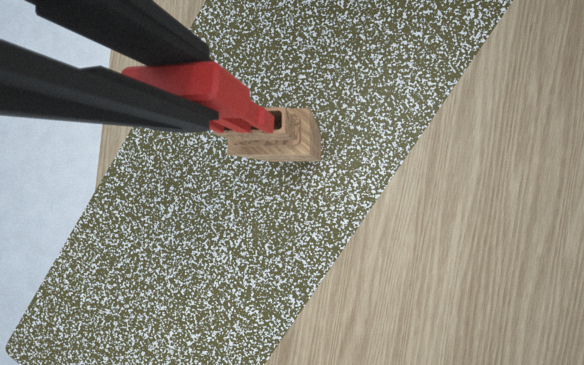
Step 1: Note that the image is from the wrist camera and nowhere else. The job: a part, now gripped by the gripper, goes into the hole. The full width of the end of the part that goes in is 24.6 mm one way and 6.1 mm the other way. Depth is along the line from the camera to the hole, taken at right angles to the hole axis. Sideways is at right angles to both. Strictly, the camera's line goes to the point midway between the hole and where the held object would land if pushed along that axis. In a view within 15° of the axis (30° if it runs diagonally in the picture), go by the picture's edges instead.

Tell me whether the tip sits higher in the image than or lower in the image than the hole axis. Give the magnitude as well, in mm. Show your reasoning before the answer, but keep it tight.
Tip at (245, 124), hole at (248, 120)
Gap along the axis ≈ 4.4 mm
Pushed straight in, it lands at (248, 126)
Its miss has a component of 4.9 px toward the bottom of the picture
Scale that way ≈ 2.67 px/mm
Offset = 4.9 / 2.67 = 1.8 mm
=> 1.8 mm lower
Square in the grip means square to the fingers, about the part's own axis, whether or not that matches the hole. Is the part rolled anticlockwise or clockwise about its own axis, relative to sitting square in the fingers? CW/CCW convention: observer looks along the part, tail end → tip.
Clockwise
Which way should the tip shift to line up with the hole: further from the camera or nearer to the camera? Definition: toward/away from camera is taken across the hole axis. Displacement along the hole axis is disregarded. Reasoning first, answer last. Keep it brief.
Tip at (245, 124), hole at (248, 120)
Gap along the axis ≈ 4.4 mm
Pushed straight in, it lands at (248, 126)
Its miss has a component of 2.9 px nearer to the camera
Scale that way ≈ 2.59 px/mm
Offset = 2.9 / 2.59 = 1.1 mm
=> Further
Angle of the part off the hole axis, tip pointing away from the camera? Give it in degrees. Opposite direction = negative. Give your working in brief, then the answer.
If it were straight, the part would be seen about 17° from end-on
It's seen about 29° from end-on
Its tail end leans 29 - 17 = 12° further from the camera, so its tip points nearer to the camera
=> -12
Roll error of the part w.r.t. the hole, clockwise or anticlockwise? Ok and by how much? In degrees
3° clockwise
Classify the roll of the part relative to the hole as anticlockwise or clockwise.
Clockwise
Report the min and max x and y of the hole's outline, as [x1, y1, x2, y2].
[215, 110, 281, 130]
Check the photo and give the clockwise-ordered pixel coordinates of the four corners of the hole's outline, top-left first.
(215, 112), (281, 110), (281, 129), (215, 130)
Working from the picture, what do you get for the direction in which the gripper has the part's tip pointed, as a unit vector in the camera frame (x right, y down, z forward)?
[0.31, 0.07, 0.95]
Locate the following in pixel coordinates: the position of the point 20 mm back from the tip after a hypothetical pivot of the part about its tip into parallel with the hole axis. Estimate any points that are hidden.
(227, 115)
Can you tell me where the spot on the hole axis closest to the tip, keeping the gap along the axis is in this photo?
(245, 118)
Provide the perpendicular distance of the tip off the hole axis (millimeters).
2.1
